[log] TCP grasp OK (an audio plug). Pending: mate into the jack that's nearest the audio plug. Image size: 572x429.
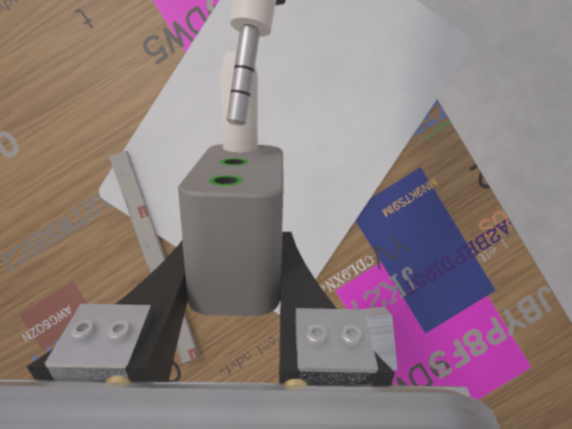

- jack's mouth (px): (234, 161)
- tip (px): (235, 124)
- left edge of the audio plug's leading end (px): (228, 122)
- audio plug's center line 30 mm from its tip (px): (250, 27)
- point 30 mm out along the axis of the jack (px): (231, 61)
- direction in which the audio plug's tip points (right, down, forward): [-0.16, 0.98, 0.08]
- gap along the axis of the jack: 11.6 mm
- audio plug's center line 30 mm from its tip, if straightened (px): (233, 17)
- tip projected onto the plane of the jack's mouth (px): (236, 160)
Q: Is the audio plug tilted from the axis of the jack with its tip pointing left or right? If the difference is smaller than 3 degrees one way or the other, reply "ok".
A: left
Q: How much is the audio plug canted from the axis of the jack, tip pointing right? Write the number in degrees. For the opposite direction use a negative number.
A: -10
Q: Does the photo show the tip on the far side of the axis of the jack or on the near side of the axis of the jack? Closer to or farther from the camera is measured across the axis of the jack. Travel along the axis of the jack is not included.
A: far side
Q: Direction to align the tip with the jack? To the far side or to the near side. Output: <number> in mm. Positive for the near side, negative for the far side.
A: 2.2
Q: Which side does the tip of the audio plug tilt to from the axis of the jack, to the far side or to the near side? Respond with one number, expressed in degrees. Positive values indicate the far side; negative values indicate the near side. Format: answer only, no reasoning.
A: -18
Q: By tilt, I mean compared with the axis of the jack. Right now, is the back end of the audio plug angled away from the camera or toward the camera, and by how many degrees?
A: Away from the camera, 18 degrees
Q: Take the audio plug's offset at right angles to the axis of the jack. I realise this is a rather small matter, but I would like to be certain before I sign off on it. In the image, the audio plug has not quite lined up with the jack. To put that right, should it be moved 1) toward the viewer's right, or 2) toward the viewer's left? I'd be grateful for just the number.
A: 2
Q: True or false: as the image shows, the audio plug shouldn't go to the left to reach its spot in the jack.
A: False
